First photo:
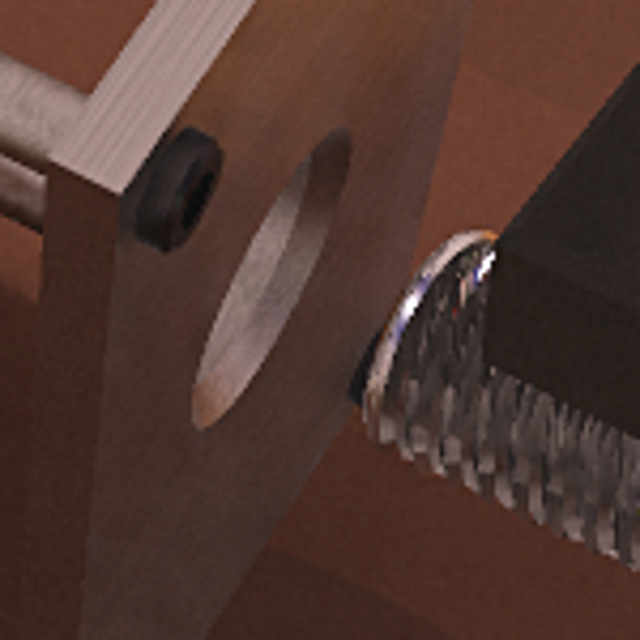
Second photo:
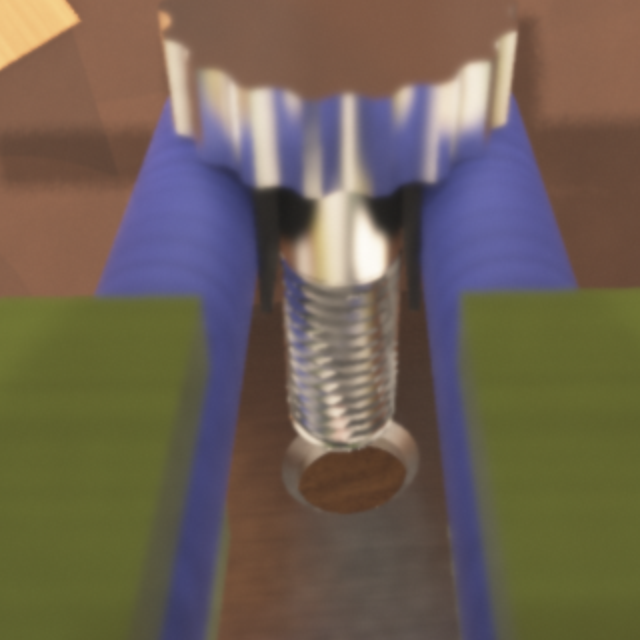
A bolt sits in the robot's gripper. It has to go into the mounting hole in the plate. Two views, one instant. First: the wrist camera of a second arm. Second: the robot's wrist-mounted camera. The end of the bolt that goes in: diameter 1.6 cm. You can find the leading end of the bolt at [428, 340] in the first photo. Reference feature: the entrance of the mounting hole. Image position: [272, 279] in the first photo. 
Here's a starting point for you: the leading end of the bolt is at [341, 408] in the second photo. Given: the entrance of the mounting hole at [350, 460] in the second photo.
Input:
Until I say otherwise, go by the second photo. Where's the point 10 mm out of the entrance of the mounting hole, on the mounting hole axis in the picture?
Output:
[342, 408]
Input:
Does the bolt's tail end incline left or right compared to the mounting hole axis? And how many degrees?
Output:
Right, 4.8°
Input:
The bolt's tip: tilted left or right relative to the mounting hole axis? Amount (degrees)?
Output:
Left, 4.8°
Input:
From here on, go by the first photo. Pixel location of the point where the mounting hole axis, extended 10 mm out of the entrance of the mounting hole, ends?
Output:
[405, 346]
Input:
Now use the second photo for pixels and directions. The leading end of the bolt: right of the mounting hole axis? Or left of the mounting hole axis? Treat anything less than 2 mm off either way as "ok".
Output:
ok
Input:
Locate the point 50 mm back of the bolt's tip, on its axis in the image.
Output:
[339, 137]
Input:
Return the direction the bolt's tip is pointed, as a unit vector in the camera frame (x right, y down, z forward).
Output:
[0.00, 0.82, 0.57]
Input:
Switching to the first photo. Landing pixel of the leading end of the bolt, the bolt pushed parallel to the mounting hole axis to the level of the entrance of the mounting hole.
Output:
[275, 264]
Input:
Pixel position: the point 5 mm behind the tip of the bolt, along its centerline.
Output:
[493, 369]
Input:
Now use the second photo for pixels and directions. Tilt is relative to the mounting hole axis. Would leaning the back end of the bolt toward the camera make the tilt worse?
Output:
Yes
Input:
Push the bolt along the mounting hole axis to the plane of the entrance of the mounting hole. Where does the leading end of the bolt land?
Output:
[349, 468]
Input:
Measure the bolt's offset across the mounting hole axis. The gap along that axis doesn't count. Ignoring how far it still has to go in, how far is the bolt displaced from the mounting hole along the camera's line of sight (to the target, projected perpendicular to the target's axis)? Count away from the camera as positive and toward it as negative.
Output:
-1.7 mm
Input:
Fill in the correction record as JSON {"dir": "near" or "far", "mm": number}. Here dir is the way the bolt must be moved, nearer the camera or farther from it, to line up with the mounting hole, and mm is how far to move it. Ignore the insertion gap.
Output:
{"dir": "far", "mm": 1.7}
